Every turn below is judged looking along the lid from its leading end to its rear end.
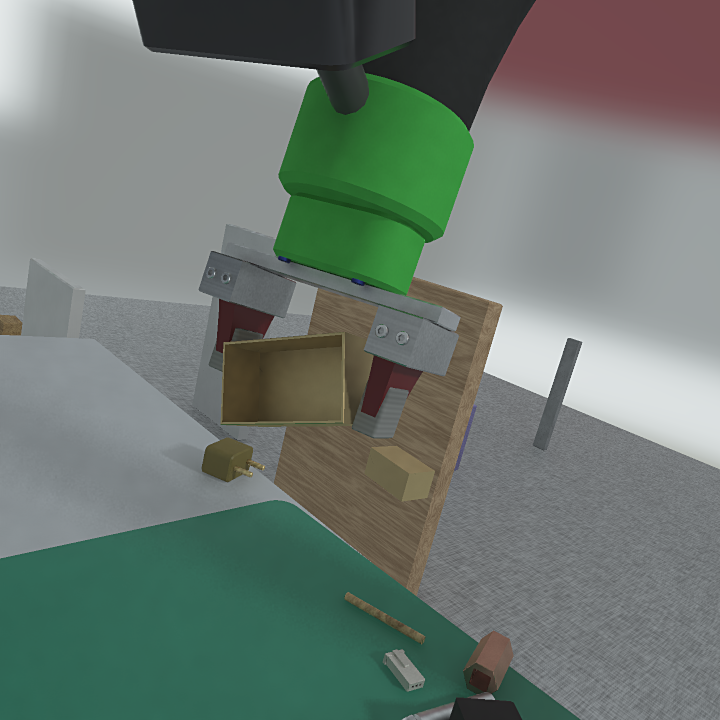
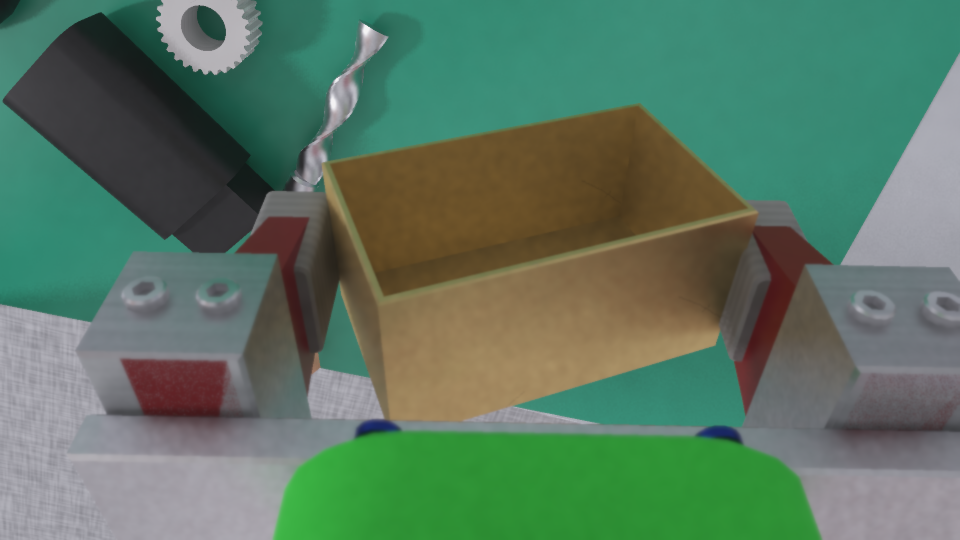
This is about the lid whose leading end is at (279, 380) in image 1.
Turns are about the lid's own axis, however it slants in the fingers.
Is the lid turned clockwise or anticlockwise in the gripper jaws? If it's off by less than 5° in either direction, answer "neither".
Anticlockwise
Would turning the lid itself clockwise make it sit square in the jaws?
Yes
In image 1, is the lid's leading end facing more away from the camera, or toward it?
Toward
